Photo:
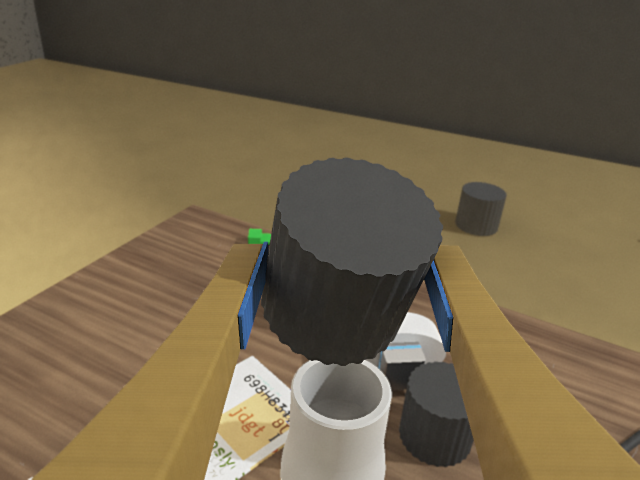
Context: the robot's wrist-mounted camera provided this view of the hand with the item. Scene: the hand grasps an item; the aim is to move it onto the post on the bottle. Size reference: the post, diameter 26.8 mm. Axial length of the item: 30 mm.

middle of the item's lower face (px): (331, 303)
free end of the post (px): (341, 387)
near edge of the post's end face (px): (338, 426)
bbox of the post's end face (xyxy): [293, 353, 389, 426]
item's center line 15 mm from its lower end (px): (345, 261)
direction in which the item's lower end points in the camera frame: [-0.19, 0.69, 0.70]
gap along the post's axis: 30.0 mm
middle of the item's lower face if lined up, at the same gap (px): (351, 296)
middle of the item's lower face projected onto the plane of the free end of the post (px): (323, 394)
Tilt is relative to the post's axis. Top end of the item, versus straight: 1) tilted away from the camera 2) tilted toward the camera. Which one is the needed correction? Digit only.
1
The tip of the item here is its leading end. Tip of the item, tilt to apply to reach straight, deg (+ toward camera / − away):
14.2°
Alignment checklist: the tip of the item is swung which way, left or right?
left
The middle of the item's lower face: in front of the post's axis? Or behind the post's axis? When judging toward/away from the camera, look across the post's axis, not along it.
in front
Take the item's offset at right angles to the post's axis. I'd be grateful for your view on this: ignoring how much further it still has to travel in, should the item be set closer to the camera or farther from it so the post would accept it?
farther
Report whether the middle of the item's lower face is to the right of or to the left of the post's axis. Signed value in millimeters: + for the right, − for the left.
-4.4
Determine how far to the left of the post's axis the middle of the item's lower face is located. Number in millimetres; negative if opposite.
4.4
